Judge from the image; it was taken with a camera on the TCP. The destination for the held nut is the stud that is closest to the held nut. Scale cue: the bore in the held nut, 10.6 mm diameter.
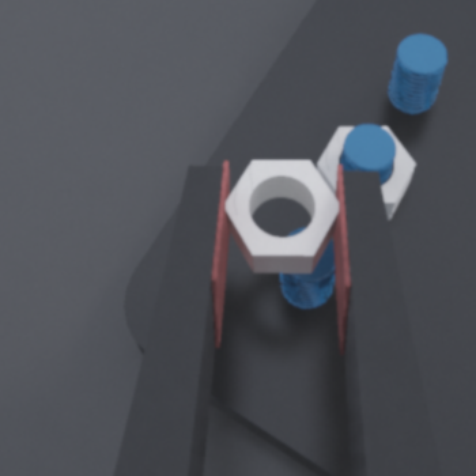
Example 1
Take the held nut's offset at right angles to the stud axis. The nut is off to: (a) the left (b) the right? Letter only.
a
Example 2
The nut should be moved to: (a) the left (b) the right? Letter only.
b
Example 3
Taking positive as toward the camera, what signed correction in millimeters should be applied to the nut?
+2 mm
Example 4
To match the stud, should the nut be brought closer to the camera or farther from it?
Closer
